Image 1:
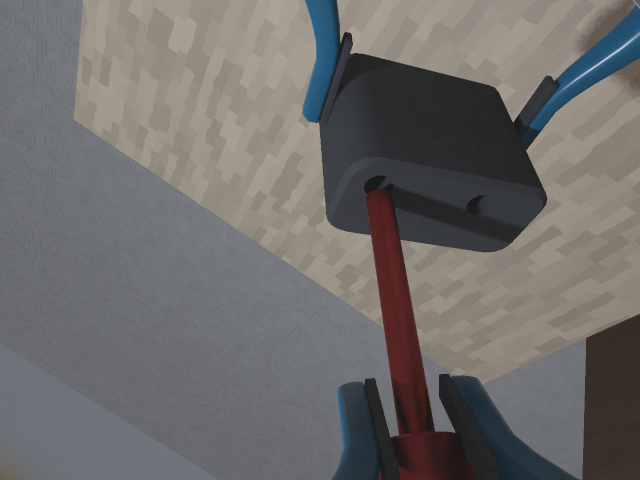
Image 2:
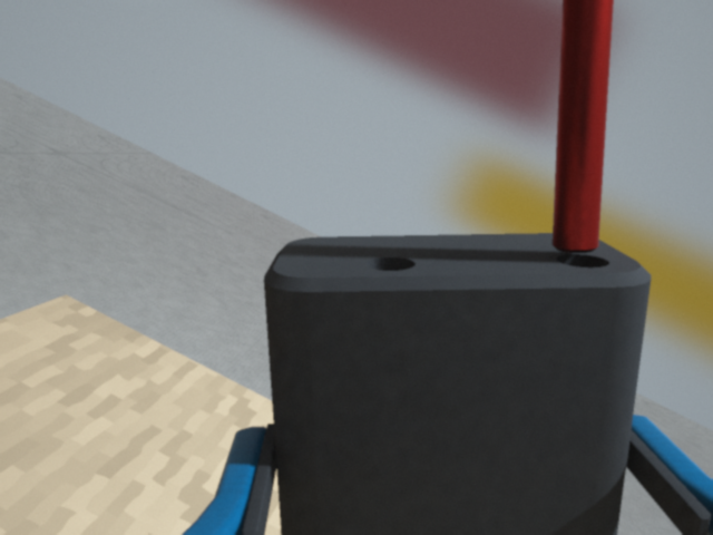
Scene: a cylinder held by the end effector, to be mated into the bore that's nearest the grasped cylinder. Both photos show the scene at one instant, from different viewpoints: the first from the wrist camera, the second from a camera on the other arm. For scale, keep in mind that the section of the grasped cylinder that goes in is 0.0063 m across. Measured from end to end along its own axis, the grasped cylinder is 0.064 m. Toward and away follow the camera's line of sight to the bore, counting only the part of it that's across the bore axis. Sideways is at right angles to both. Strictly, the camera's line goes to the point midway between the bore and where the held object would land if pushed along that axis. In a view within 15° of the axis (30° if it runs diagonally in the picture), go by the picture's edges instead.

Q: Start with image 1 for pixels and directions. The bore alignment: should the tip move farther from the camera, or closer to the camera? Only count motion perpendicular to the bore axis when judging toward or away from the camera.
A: closer
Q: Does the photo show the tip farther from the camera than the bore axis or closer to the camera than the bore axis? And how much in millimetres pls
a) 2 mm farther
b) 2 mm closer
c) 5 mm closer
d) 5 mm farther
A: a
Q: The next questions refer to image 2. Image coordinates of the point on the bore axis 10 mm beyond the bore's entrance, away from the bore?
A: (589, 190)
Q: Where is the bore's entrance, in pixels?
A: (582, 260)
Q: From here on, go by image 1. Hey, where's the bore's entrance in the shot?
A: (379, 186)
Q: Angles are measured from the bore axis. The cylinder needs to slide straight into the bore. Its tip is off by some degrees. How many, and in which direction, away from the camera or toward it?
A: 3 degrees, toward the camera.
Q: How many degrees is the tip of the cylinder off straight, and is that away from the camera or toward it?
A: 3°, toward the camera
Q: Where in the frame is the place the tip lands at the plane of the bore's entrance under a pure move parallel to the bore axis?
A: (378, 192)
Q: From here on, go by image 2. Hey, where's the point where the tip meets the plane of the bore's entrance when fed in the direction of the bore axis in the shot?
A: (574, 257)
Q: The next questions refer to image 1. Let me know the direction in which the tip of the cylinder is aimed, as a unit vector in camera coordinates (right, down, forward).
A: [-0.05, -0.81, 0.59]
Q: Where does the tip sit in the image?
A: (378, 195)
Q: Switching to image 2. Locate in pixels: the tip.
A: (574, 249)
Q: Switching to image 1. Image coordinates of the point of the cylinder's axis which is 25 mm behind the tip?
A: (393, 288)
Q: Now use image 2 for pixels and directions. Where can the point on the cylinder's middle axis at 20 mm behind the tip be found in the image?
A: (582, 105)
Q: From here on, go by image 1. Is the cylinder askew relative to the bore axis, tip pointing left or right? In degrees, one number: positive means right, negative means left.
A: 1
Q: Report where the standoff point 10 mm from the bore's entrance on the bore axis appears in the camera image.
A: (384, 218)
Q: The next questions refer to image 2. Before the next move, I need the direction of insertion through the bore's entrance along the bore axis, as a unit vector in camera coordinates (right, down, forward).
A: [0.02, 0.96, 0.27]
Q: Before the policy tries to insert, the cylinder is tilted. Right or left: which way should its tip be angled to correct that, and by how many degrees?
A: Left, 2 degrees
